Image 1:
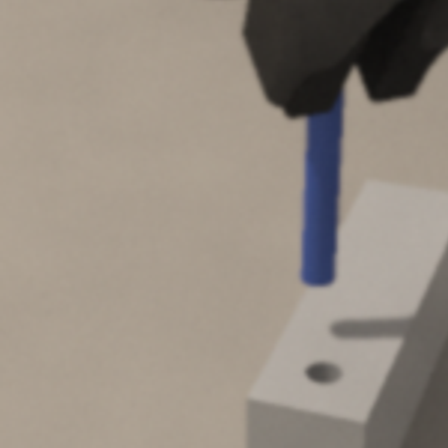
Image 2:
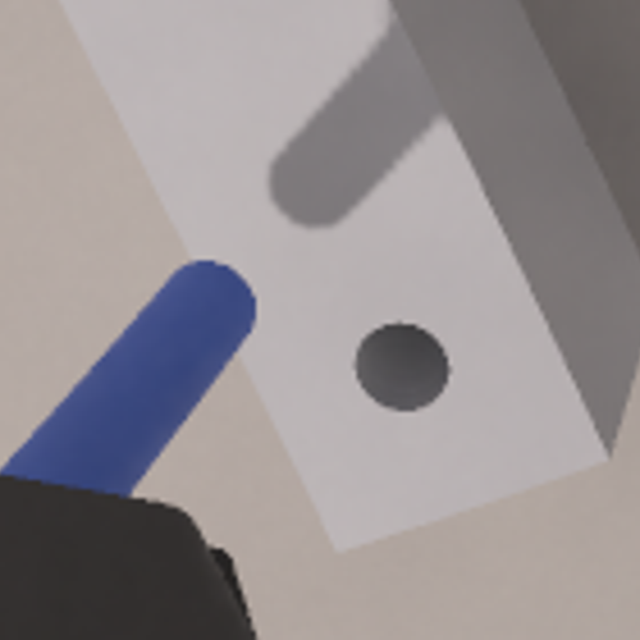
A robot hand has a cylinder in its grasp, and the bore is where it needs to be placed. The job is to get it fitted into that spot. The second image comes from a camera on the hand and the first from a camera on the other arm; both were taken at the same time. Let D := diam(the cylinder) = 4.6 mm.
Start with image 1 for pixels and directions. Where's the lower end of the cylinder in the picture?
(318, 277)

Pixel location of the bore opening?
(323, 372)

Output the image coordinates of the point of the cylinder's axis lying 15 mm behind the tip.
(322, 179)

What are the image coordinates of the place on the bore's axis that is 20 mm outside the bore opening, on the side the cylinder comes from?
(329, 243)

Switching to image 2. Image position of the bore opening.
(402, 367)

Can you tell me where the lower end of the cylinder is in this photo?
(209, 306)

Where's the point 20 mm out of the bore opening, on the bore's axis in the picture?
(290, 563)

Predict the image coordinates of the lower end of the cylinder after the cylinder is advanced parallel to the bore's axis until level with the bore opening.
(262, 239)

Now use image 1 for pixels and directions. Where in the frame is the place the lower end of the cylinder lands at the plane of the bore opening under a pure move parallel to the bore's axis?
(315, 330)

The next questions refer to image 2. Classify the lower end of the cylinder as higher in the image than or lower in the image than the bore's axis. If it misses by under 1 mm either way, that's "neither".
higher

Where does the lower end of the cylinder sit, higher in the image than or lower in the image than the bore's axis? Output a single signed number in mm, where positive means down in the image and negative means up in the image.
-5.6

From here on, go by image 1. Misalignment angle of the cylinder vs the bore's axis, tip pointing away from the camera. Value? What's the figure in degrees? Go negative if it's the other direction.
0
